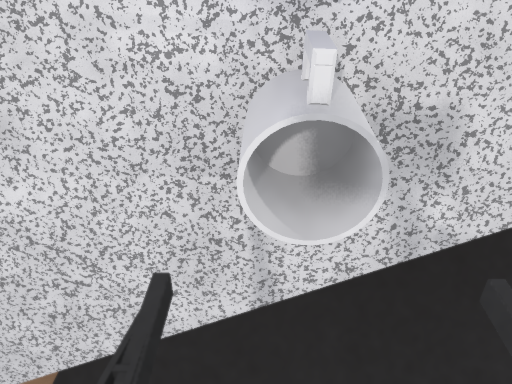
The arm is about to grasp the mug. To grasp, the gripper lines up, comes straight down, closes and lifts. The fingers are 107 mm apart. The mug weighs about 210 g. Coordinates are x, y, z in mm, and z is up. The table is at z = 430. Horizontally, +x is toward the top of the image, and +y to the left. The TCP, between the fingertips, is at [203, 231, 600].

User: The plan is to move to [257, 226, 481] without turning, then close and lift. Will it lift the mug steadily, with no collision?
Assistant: Yes

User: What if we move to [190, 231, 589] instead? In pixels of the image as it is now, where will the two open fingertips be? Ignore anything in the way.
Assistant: [181, 289] and [461, 294]

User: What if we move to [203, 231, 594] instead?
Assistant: [175, 271] and [475, 277]
